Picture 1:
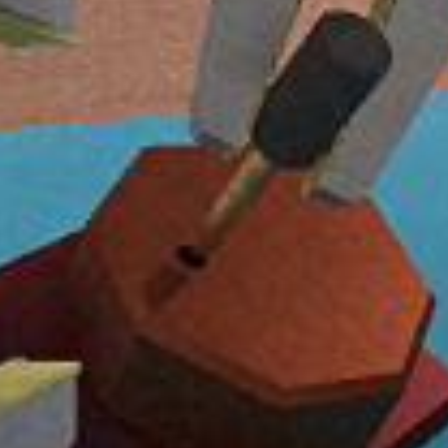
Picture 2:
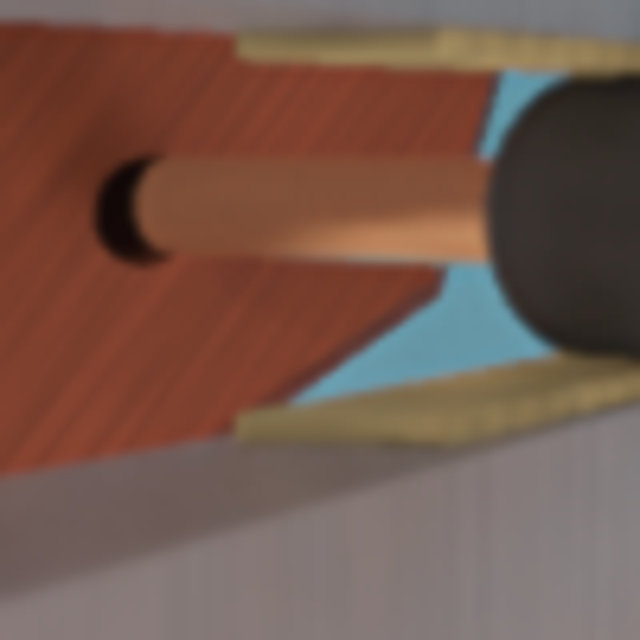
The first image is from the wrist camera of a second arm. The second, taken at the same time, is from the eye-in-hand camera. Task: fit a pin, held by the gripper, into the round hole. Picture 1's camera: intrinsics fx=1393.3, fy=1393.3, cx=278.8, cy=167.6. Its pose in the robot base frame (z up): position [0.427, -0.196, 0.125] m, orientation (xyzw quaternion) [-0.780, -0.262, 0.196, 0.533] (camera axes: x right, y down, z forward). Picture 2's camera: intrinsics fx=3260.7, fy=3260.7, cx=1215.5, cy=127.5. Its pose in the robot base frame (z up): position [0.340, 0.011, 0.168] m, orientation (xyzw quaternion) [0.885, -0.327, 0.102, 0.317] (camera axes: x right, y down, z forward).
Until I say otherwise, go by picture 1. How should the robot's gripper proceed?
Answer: Swing the pin's rear end 8 degrees to the left and 7 degrees away from the viewer, pivoting on its tip. Move the pin 0.6 mm to the left. Then push it straight in.
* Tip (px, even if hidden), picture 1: x=201, y=246
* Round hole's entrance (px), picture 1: x=191, y=256
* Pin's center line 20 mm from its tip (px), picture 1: x=261, y=166
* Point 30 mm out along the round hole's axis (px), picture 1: x=262, y=105
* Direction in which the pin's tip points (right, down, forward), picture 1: [-0.45, 0.59, 0.67]
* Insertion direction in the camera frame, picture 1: [-0.36, 0.72, 0.59]
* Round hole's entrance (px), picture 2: x=146, y=211
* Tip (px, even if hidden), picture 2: x=173, y=204
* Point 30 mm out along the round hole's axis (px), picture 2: x=528, y=324
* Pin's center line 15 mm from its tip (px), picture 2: x=398, y=210
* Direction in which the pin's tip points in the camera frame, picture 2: [-0.80, 0.00, 0.60]
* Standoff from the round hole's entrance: 2.5 mm
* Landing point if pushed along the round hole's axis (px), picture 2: x=145, y=196
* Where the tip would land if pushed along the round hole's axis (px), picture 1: x=196, y=257
